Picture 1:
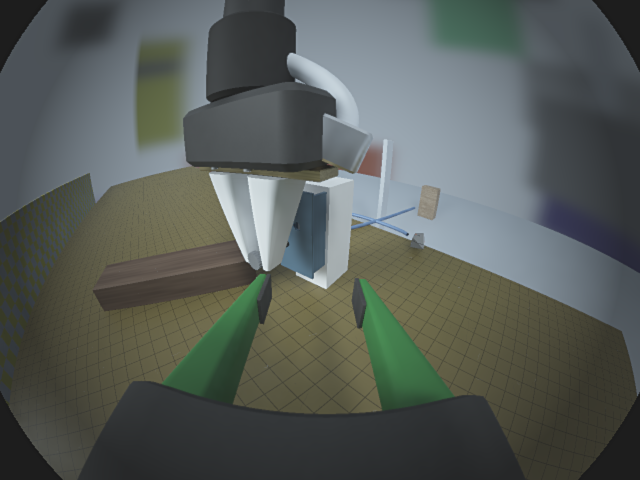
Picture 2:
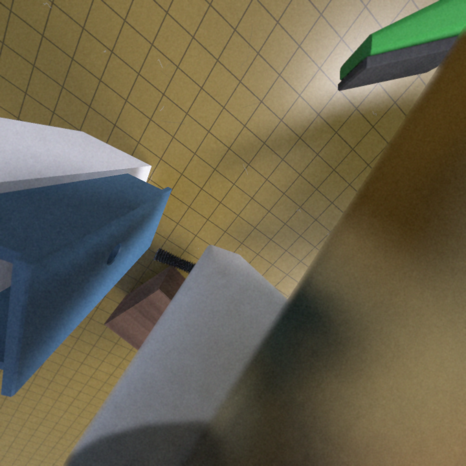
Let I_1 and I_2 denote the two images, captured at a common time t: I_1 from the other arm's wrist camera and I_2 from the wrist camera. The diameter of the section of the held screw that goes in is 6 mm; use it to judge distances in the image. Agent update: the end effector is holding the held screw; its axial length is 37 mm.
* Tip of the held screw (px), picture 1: (287, 243)
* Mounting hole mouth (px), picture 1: (296, 226)
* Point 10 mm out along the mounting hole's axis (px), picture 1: (288, 230)
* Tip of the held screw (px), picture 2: (156, 253)
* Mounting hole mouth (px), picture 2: (114, 254)
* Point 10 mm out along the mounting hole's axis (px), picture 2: (142, 265)
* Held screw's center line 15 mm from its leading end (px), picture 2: (189, 267)
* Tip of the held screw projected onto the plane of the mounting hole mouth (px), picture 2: (130, 243)
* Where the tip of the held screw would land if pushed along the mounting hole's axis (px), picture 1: (295, 238)

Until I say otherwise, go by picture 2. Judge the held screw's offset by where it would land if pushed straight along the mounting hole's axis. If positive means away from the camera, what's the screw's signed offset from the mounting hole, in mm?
+10.8 mm
